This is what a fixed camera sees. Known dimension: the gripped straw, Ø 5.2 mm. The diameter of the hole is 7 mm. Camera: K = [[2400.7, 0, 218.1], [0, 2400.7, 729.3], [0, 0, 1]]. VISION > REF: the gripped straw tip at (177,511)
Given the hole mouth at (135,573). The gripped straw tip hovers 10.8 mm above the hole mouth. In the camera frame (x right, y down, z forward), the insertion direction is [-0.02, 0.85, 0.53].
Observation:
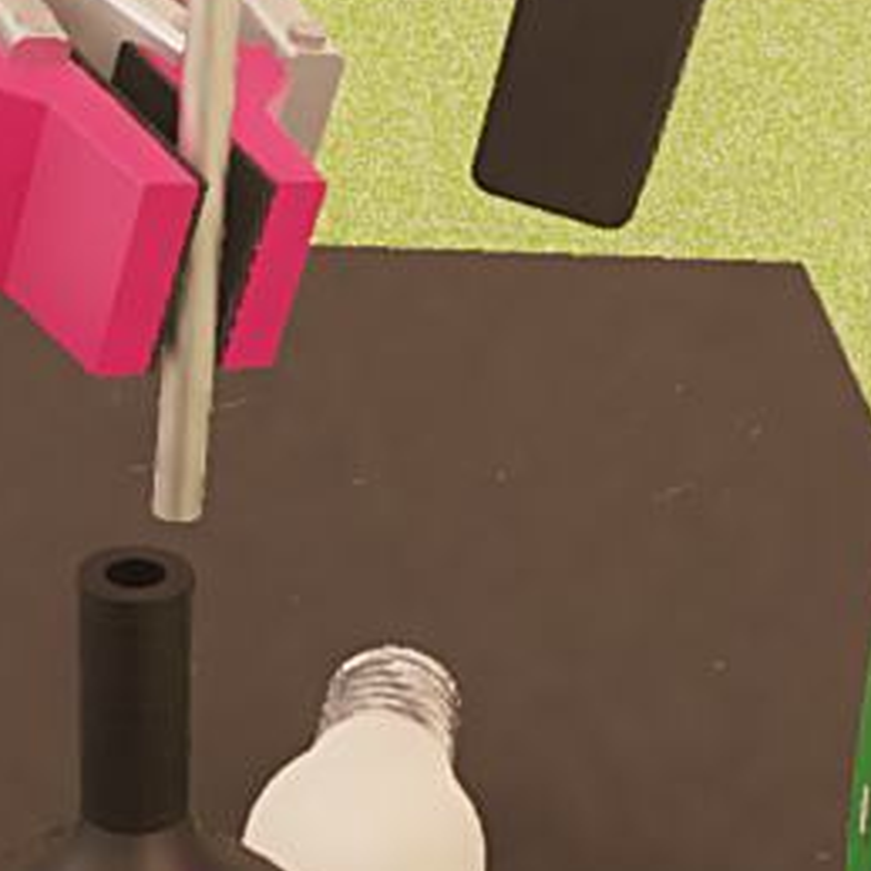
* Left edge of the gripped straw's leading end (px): (153,509)
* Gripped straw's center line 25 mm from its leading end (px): (193,288)
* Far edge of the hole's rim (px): (135,558)
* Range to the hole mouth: 26.9 cm
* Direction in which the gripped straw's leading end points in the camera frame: [-0.07, 0.86, 0.50]
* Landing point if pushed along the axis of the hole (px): (175,599)
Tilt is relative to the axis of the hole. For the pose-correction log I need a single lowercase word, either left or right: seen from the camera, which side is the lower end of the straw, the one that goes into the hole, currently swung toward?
left
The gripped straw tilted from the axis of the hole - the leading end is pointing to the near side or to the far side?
Near side
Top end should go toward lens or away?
toward
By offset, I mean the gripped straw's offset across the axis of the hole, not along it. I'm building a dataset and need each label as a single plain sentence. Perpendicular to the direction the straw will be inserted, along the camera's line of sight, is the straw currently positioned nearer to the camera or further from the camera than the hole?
It is positioned nearer to the camera.
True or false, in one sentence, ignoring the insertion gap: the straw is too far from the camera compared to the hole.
False, it is not too far from the camera.
